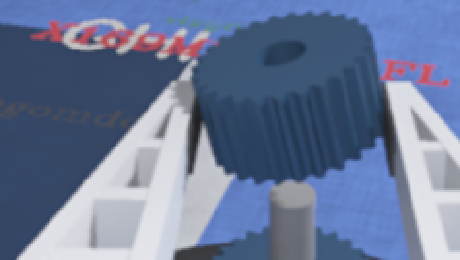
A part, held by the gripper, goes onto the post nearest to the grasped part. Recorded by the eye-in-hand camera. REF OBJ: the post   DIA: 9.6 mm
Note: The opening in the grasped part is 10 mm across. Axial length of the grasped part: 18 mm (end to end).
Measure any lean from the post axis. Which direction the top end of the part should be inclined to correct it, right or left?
It should be inclined to the right.
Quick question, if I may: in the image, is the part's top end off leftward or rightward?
It is off 13° leftward.
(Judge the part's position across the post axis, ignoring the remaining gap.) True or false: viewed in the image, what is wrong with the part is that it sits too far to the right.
True
